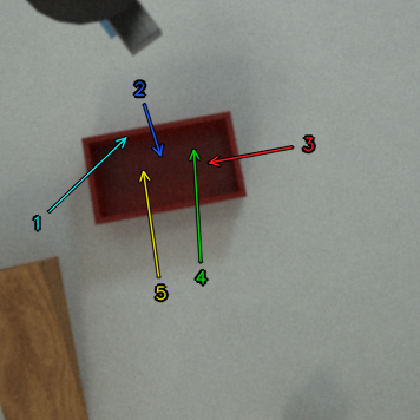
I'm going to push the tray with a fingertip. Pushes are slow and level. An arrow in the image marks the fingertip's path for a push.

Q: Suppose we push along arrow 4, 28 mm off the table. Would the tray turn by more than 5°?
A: Yes.
